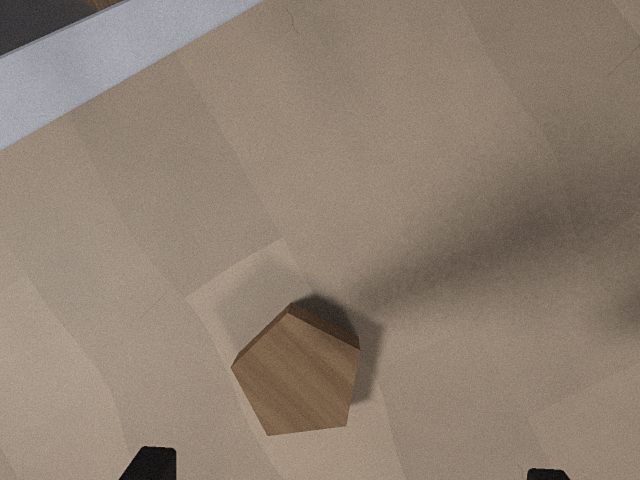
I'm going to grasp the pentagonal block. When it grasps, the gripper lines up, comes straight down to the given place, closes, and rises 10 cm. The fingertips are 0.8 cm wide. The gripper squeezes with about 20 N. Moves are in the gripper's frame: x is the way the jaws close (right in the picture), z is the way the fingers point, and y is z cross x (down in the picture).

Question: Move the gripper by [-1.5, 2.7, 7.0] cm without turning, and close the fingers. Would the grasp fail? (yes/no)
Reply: yes

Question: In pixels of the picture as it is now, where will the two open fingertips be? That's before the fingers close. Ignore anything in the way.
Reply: [194, 425] and [413, 437]

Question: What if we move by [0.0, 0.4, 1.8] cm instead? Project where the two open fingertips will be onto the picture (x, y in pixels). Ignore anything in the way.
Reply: [195, 444] and [498, 461]

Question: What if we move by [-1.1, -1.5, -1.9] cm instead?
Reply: [98, 452] and [511, 475]

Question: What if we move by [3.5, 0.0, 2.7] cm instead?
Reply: [320, 421] and [610, 437]
